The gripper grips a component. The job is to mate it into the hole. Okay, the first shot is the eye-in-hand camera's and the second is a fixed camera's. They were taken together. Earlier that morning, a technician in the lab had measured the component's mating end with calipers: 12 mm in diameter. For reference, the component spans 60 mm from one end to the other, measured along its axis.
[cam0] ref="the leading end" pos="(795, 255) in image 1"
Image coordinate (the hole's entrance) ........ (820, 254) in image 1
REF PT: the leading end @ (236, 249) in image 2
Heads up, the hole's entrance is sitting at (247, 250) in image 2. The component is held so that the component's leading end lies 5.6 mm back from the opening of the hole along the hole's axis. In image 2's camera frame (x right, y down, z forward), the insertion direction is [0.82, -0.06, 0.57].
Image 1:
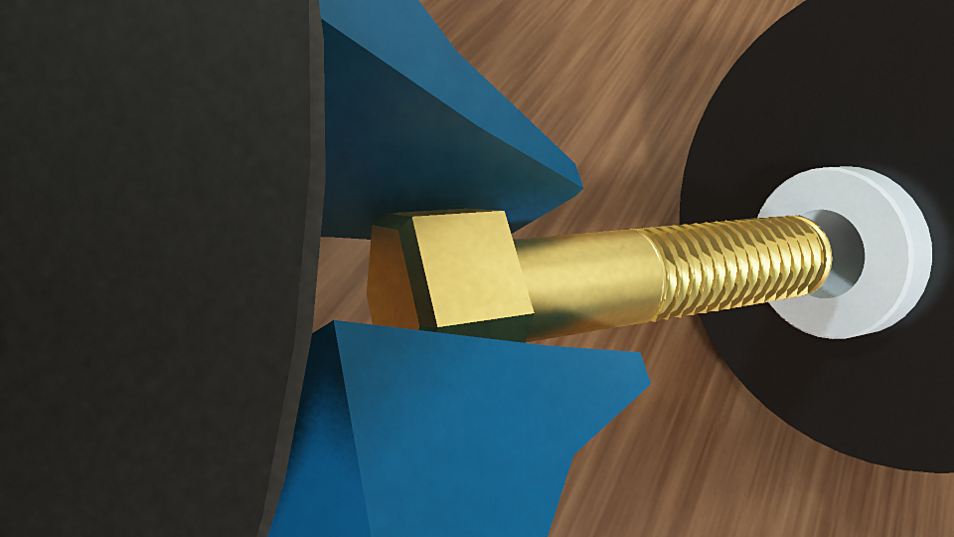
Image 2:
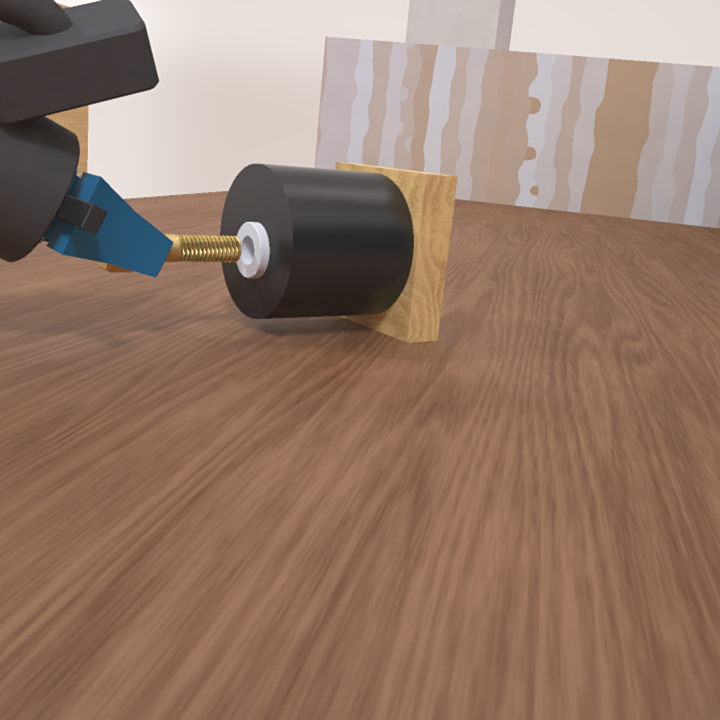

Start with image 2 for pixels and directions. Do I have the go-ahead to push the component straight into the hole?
Yes. It's lined up and straight, so guide it straight in.

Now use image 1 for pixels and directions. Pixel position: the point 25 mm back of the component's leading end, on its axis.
(657, 273)

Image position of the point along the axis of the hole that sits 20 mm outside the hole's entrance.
(719, 267)

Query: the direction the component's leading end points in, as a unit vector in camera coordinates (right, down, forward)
[0.91, -0.10, 0.41]

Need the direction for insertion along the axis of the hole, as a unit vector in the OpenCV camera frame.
[0.91, -0.10, 0.41]

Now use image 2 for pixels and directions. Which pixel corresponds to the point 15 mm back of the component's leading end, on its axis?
(205, 248)

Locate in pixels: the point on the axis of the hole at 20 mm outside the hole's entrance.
(206, 249)

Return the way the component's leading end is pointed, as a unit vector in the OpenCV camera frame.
[0.82, -0.06, 0.57]

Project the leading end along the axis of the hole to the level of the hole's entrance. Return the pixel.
(247, 249)

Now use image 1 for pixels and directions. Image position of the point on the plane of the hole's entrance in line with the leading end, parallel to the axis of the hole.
(821, 252)
